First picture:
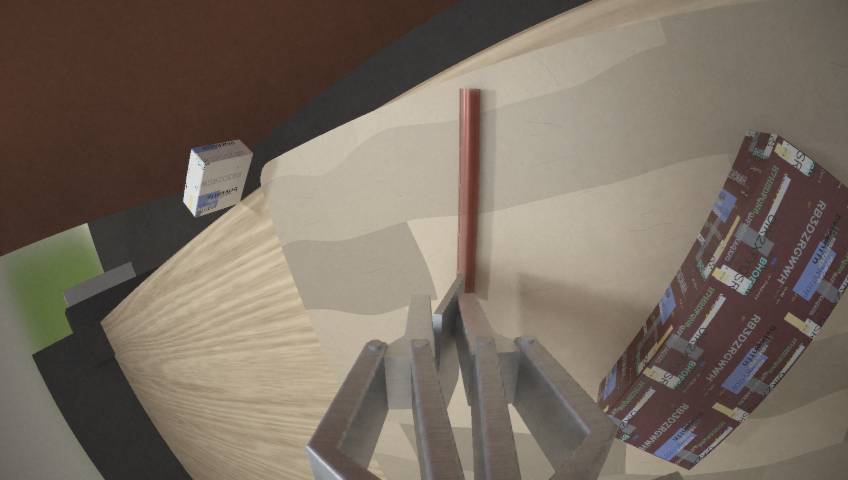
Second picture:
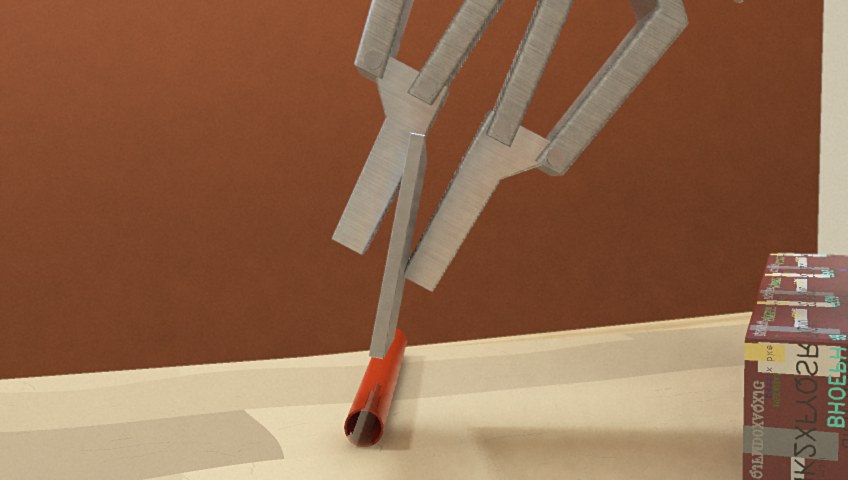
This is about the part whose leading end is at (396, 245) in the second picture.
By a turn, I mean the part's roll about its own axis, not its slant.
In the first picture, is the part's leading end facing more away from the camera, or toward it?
away
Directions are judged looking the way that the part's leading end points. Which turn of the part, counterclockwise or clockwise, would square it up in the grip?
counterclockwise
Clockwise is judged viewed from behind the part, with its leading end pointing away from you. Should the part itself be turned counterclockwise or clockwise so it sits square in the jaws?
counterclockwise
